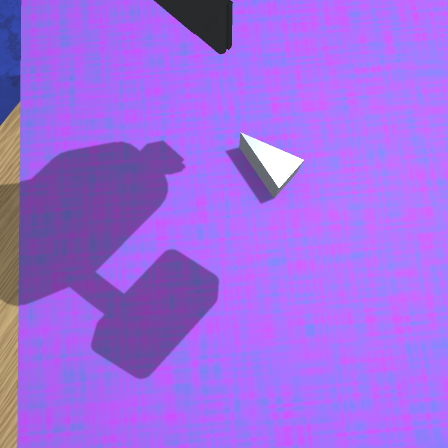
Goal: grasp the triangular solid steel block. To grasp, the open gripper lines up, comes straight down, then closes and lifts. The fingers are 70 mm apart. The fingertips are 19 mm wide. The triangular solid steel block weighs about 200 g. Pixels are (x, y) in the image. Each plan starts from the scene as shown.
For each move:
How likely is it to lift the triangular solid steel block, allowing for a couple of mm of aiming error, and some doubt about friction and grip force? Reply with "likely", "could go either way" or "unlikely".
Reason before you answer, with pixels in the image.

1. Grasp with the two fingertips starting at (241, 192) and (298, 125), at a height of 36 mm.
Way in: clear.
Between the pads: nothing. They close 5 mm short of it.
Answer: unlikely

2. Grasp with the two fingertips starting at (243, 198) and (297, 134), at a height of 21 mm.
Way in: clear.
The fingers overlap it by 10 mm from their tips.
Width at the pads: 24 mm
Once gripped, the pads press on it about 15° from head-on.
Weight: about 200 g
Center of mass: (272, 166), 0 mm horizontally from the middle of where it's gripped
The pads can hold that.
Answer: likely

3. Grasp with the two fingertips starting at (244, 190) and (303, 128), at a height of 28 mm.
Way in: clear.
The fingers overlap it by 3 mm from their tips.
Width at the pads: 24 mm
Once gripped, the pads press on it about 15° from head-on.
Weight: about 200 g
Center of mass: (272, 166), 0 mm horizontally from the middle of where it's gripped
The pads can hold that.
Answer: likely

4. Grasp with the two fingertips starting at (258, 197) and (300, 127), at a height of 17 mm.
Way in: clear.
The fingers overlap it by 14 mm from their tips.
Width at the pads: 26 mm
Once gripped, the pads press on it about 15° from head-on.
Weight: about 200 g
Center of mass: (272, 166), 4 mm horizontally from the middle of where it's gripped
The pads can hold that.
Answer: likely

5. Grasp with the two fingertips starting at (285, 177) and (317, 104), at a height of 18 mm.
Way in: a finger hits the triangular solid steel block at (291, 174).
Answer: unlikely

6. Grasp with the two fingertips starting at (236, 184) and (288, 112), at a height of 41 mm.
Way in: clear.
Between the pads: nothing. They close 9 mm short of it.
Answer: unlikely
